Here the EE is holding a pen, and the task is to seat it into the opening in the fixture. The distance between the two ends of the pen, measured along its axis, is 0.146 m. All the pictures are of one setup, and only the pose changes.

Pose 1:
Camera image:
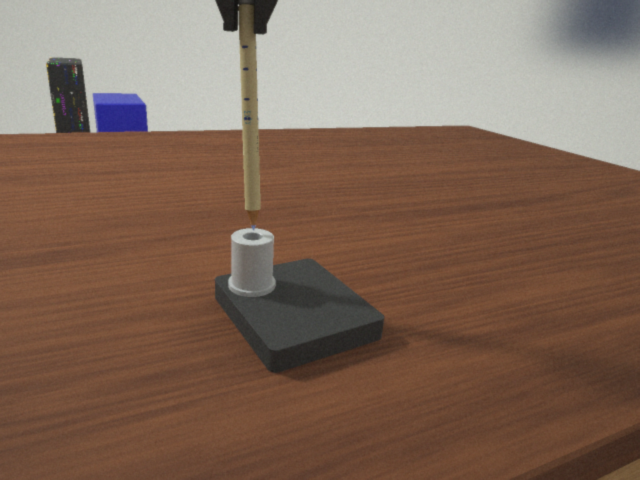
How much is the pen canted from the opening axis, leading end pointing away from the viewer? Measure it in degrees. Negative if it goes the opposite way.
-9
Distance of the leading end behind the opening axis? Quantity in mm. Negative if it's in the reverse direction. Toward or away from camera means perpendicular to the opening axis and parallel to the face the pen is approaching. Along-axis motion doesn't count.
3.1
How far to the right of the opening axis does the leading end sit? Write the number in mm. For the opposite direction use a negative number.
0.4
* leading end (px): (253, 230)
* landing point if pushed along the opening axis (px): (253, 234)

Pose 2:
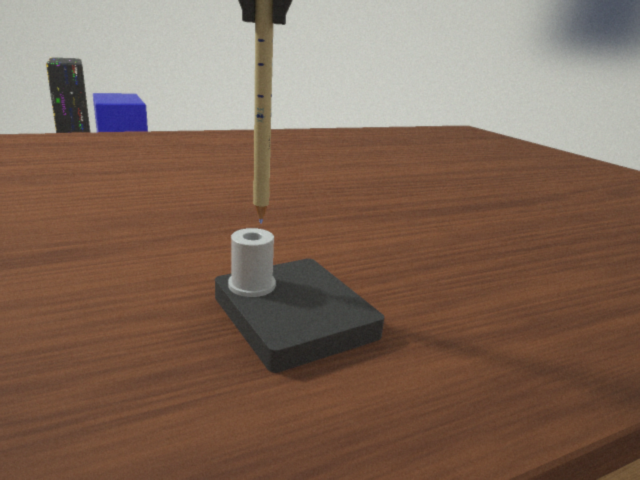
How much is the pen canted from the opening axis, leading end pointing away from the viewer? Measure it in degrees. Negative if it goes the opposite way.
4
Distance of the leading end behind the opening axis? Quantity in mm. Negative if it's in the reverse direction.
5.2
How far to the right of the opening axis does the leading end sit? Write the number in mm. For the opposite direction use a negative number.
5.1
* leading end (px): (260, 223)
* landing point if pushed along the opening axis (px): (260, 233)
